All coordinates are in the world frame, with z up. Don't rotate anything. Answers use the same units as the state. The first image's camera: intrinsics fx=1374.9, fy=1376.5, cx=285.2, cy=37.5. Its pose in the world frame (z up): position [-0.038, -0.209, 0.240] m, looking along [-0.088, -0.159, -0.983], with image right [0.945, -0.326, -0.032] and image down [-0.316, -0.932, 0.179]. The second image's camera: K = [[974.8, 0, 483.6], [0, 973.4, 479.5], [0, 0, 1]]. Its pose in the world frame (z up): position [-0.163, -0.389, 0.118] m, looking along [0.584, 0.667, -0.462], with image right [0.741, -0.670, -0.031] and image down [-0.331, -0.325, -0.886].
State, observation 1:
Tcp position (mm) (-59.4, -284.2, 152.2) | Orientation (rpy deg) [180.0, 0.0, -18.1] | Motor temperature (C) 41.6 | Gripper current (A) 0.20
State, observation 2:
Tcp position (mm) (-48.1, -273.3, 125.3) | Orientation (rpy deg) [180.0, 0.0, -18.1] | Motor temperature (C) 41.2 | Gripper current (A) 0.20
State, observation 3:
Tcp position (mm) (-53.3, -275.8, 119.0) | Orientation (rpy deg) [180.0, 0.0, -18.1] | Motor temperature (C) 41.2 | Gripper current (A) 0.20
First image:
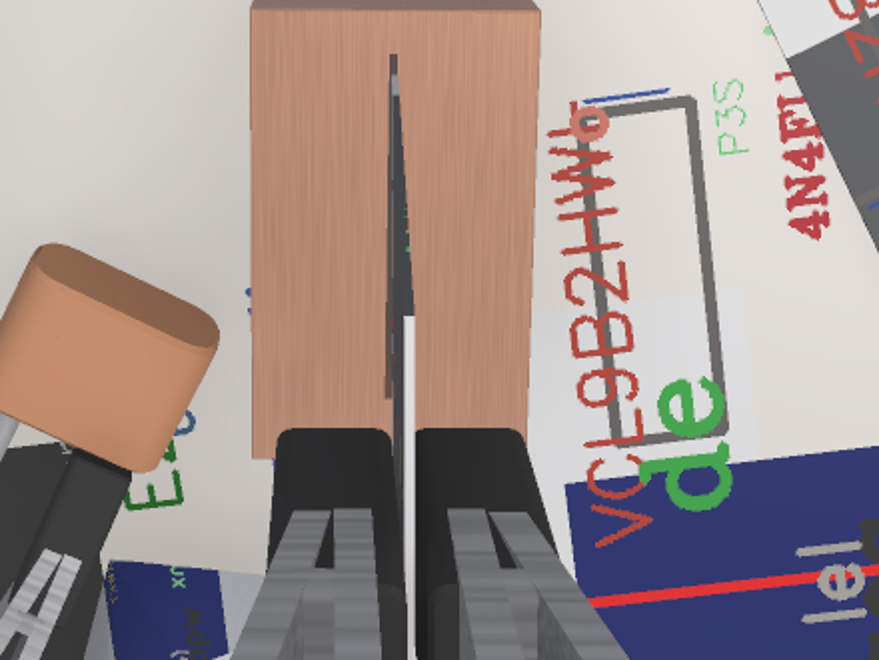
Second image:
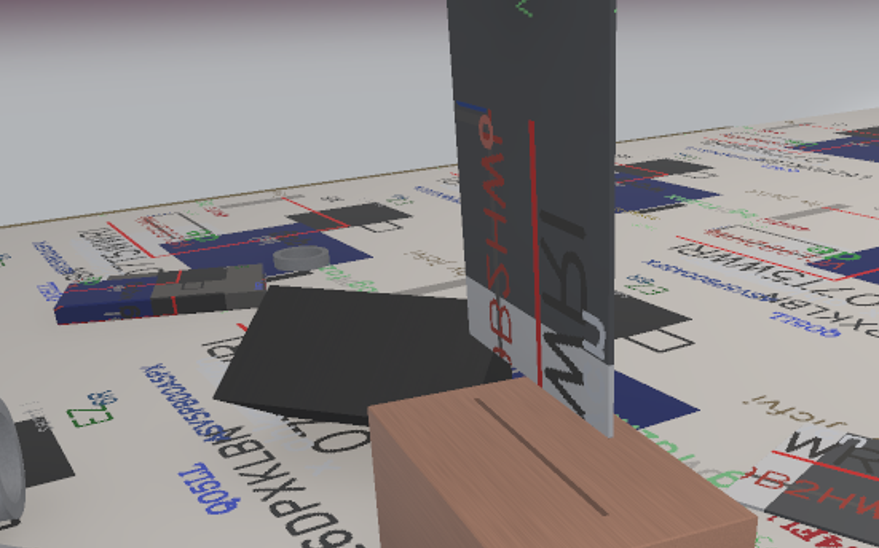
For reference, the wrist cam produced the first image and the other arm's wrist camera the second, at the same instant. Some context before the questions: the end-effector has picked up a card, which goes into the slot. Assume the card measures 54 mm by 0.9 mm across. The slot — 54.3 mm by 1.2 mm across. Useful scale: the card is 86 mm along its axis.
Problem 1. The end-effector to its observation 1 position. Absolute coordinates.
(-59.4, -284.2, 152.2)
